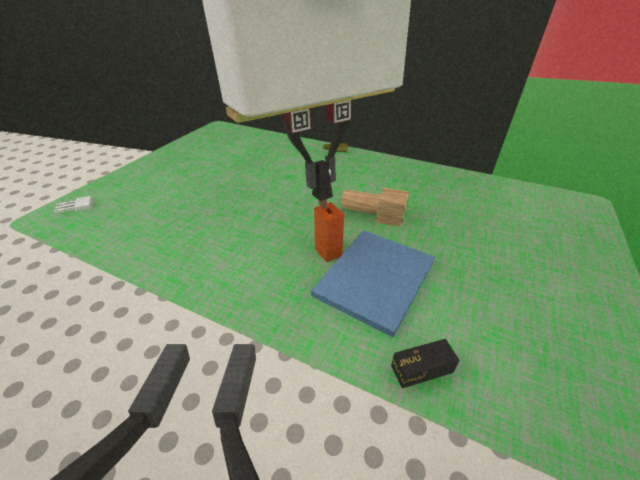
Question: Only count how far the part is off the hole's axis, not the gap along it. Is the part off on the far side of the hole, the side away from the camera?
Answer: Yes
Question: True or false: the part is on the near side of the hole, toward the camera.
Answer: False
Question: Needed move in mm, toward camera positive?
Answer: 4.6 mm
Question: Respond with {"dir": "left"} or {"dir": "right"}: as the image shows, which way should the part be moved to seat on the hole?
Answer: {"dir": "right"}
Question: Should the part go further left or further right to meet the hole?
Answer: right
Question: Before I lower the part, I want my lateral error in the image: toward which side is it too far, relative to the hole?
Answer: The left.
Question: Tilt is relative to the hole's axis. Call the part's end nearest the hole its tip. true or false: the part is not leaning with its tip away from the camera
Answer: true
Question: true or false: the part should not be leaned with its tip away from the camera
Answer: false
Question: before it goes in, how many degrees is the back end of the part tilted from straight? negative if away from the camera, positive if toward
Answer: -3°
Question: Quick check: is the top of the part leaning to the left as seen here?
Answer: Yes.
